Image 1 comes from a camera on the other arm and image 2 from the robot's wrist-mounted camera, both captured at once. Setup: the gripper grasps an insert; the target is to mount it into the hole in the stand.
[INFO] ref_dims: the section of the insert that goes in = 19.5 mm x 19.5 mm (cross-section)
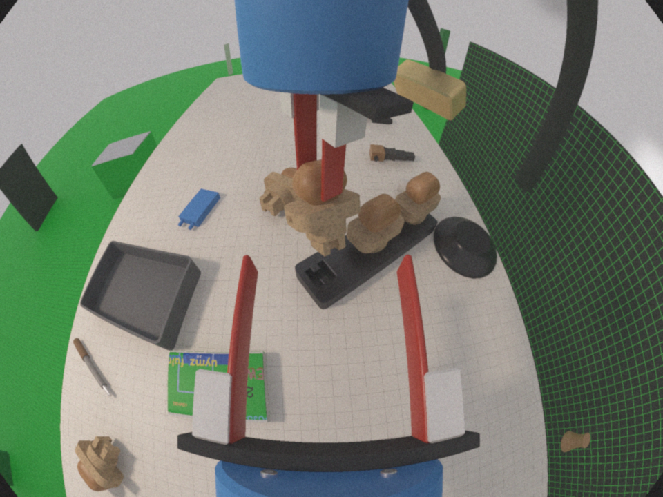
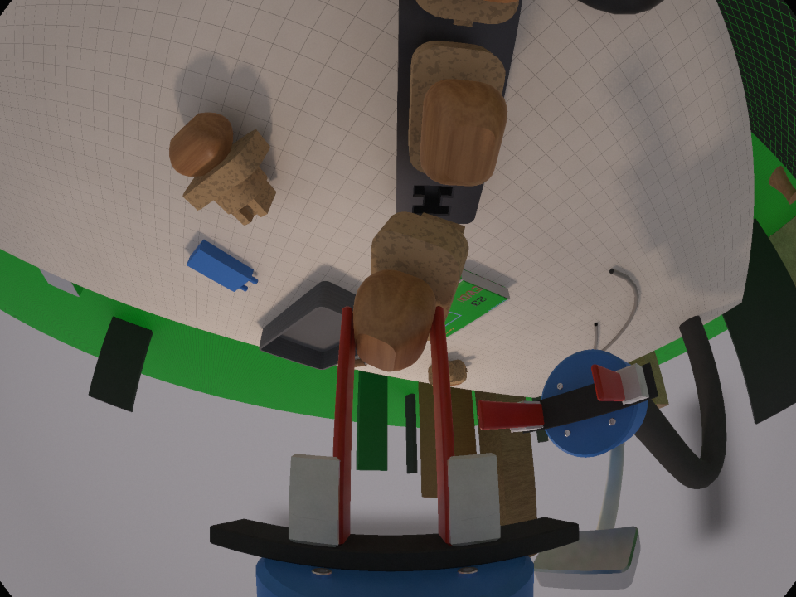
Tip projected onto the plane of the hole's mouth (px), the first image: [327, 268]
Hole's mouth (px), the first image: [320, 272]
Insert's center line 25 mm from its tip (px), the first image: [324, 218]
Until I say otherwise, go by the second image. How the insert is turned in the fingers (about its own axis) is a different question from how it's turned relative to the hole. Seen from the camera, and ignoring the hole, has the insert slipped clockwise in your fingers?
Yes
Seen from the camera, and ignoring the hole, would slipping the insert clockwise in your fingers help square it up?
No
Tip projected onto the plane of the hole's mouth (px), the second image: [434, 190]
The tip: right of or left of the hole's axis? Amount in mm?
Right, 1.8 mm
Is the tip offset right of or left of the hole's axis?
Right
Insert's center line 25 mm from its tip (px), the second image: [422, 269]
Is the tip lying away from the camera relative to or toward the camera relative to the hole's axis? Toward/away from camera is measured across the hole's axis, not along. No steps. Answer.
Toward
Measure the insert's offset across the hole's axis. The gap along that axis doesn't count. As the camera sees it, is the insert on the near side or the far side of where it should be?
the near side
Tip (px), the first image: [328, 247]
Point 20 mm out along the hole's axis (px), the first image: [320, 261]
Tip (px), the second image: [441, 235]
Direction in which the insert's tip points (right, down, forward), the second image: [0.40, -0.69, 0.60]
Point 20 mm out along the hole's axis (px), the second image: [436, 226]
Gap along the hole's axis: 33.8 mm
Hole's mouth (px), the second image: [432, 201]
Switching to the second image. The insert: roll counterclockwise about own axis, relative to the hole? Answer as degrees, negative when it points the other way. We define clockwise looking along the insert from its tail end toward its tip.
-2
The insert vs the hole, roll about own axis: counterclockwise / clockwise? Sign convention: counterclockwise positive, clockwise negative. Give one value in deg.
-2
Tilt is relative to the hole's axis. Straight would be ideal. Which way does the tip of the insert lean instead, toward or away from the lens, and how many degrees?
Away from the lens, 14°
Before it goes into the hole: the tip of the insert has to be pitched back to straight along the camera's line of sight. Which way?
Toward the lens
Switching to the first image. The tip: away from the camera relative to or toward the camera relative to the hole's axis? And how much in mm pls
Away, 4.5 mm
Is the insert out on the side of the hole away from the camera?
Yes
